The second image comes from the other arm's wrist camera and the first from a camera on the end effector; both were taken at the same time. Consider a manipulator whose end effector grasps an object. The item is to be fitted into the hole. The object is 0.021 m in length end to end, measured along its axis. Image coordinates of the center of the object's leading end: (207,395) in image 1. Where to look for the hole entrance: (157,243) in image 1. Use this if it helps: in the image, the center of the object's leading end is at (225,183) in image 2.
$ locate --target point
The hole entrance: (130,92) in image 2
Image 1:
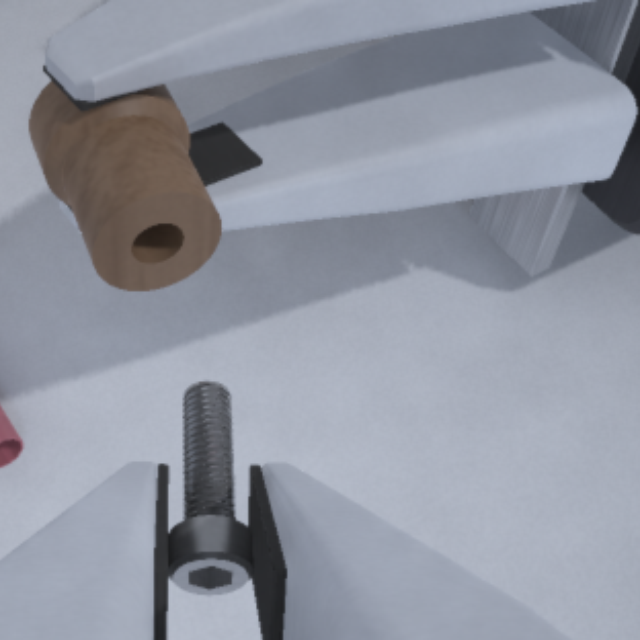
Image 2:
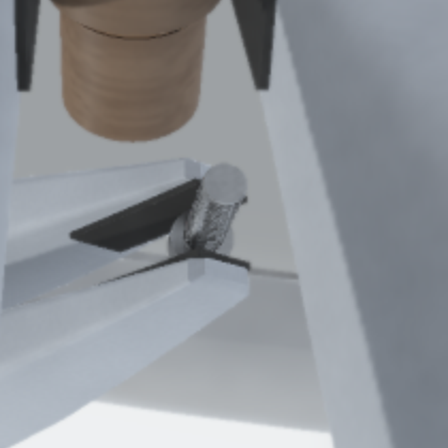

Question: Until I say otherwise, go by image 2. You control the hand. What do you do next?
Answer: Swing the object's rear end 5° right and 18° to the near side, pivoting on its leading end. Move the object 10.4 mm left. Then slide it straight in.
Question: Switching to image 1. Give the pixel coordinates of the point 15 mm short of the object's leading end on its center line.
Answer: (209,520)
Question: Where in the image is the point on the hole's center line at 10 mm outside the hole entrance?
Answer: (189,315)
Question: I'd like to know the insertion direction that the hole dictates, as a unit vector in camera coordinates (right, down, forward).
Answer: [-0.30, -0.83, 0.47]
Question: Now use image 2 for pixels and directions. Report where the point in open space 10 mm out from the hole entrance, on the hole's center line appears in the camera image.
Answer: (128,160)
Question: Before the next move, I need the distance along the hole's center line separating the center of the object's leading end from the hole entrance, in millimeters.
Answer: 12.3
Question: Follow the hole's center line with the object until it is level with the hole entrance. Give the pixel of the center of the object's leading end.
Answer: (236,101)
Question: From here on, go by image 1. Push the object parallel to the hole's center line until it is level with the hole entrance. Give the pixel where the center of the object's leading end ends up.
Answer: (169,308)
